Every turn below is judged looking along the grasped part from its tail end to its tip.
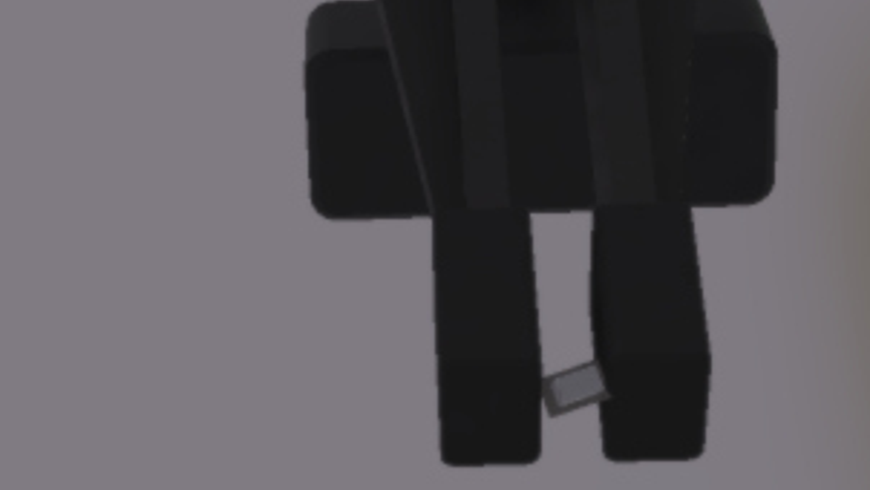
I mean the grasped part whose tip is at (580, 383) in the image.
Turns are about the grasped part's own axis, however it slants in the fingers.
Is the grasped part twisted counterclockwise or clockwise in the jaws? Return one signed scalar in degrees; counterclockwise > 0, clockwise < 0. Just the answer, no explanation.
-18
